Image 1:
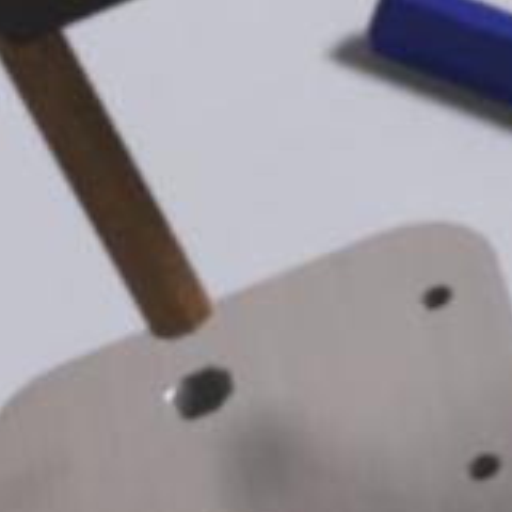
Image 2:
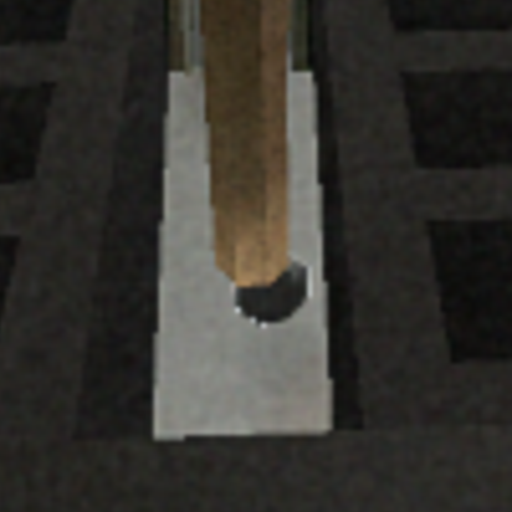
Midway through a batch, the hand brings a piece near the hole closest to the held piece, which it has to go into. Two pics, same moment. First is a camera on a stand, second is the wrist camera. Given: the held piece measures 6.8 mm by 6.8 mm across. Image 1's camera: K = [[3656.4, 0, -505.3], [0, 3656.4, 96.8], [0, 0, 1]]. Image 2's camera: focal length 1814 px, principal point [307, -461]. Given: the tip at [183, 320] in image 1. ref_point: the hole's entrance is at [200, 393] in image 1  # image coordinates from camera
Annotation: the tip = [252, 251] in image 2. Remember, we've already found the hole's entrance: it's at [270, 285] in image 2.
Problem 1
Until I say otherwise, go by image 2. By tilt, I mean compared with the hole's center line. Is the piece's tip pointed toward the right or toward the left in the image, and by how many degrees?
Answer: Toward the left, 9°
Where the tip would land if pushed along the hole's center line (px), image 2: [271, 311]
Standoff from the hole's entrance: 10.0 mm
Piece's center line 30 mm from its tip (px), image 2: [244, 41]
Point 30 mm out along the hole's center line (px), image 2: [209, 94]
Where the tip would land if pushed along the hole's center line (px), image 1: [222, 384]
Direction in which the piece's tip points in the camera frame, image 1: [0.49, 0.80, 0.35]
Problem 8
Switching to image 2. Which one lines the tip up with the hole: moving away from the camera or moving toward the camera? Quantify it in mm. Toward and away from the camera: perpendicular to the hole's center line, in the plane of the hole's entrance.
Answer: Away, 2.5 mm
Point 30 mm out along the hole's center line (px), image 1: [79, 197]
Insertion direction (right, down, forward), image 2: [0.16, 0.79, 0.59]
